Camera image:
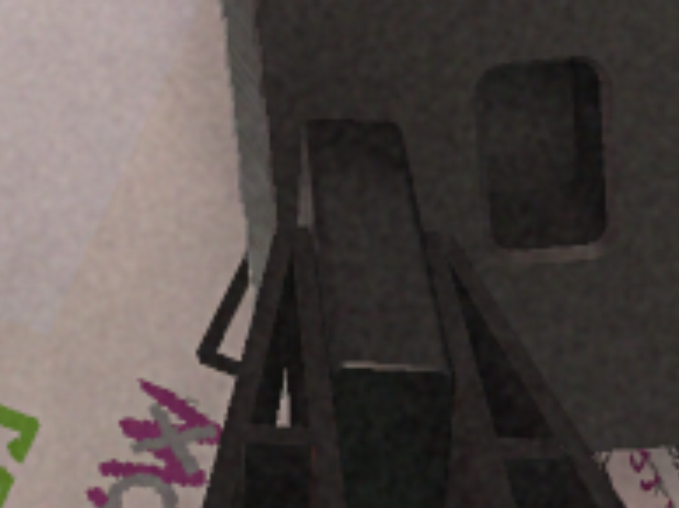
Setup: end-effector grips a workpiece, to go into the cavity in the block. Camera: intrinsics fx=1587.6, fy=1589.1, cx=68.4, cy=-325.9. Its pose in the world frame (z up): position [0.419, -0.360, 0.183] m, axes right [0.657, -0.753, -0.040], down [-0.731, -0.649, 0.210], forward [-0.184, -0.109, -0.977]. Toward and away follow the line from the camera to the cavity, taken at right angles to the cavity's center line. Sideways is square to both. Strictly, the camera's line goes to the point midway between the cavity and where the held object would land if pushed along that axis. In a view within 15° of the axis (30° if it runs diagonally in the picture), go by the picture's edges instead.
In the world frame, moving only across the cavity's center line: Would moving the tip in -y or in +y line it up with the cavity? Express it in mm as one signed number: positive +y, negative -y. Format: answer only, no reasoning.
-13

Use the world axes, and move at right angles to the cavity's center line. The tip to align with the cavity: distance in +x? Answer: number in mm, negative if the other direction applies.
12

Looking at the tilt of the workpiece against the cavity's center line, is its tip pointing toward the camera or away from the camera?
toward

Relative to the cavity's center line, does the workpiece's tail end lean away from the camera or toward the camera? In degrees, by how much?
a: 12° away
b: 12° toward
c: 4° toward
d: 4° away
d

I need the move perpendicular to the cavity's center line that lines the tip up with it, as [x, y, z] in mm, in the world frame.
[12.5, -13.1, 0.0]

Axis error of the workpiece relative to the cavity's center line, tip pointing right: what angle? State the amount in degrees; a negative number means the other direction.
4

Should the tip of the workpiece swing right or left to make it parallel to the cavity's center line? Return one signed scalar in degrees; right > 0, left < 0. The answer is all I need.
-4

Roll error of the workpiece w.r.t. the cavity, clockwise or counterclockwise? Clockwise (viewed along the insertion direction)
clockwise

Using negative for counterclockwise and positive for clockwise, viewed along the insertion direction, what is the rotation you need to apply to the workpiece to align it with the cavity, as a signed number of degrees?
-7°

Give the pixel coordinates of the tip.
(348, 200)

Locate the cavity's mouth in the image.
(547, 162)

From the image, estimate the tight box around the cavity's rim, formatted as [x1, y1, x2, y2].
[483, 66, 609, 255]

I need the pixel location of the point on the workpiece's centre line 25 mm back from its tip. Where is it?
(379, 418)

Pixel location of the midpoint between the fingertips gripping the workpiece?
(360, 285)

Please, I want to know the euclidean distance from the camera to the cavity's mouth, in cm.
15.2 cm

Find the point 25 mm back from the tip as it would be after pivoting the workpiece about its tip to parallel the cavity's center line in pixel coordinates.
(395, 391)

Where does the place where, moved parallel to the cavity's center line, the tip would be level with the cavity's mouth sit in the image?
(339, 166)

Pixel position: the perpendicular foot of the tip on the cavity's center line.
(564, 196)
